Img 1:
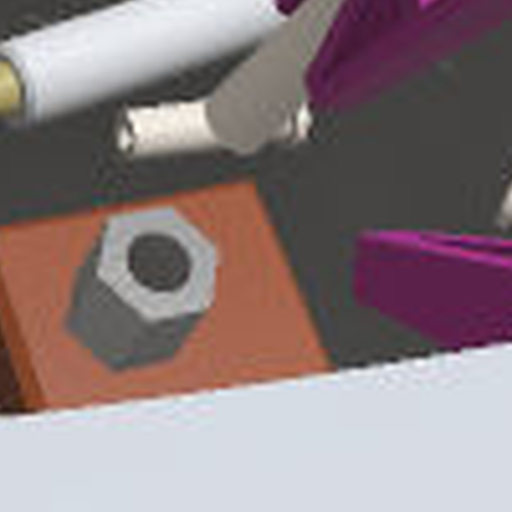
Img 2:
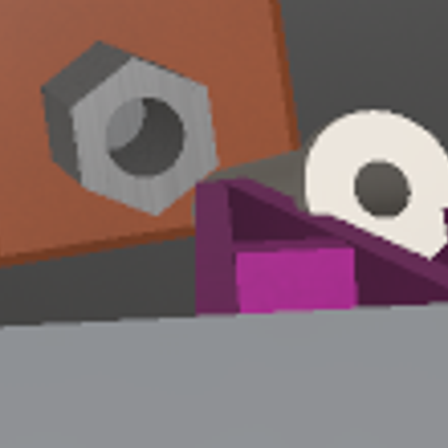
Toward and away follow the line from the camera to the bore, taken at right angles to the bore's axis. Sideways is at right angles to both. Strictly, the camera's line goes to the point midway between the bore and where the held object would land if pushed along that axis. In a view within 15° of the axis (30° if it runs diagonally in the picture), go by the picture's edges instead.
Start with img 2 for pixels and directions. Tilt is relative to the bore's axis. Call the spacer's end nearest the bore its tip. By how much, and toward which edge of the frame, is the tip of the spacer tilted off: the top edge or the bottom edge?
17° toward the bottom edge

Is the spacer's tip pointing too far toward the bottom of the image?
Yes

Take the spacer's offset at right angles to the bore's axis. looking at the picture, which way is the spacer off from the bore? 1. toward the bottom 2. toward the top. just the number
1
